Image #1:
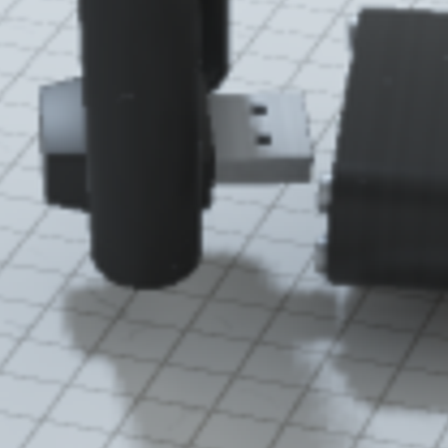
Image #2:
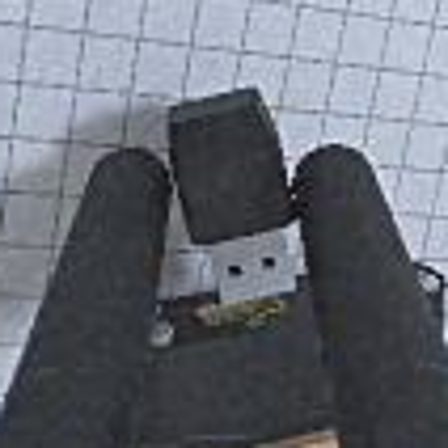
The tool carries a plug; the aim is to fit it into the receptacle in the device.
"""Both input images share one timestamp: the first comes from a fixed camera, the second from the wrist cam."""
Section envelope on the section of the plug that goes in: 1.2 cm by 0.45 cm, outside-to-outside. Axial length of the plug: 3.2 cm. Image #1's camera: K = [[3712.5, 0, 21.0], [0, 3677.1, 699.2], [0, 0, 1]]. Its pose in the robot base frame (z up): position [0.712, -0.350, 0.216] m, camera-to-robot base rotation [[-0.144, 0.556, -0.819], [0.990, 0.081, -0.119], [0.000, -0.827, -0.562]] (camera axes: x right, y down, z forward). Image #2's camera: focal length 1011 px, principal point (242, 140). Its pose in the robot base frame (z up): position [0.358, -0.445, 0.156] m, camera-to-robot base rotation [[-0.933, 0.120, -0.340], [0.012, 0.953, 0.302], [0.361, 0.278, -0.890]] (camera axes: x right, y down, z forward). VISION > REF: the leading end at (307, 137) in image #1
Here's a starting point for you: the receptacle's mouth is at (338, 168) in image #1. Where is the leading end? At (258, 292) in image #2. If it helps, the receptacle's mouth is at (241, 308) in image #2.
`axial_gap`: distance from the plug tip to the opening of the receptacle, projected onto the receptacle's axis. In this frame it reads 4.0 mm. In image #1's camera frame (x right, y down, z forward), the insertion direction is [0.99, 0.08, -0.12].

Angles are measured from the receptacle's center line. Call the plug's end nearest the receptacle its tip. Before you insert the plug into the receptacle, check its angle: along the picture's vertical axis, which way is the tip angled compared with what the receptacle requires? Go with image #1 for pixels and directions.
Up
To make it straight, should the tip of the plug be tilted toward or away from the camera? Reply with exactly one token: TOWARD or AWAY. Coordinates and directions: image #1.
TOWARD
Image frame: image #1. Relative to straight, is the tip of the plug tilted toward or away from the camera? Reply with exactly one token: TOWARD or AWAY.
AWAY
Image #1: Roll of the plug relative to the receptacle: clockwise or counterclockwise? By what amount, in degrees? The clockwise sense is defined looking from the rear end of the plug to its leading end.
Clockwise, 16.1°
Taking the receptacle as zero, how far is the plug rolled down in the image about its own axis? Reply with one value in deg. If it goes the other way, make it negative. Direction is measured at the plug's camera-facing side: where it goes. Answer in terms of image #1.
16.1
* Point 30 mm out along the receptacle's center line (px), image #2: (239, 129)
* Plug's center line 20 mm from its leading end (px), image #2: (231, 177)
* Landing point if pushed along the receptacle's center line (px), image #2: (258, 315)
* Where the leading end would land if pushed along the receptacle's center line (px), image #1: (341, 139)
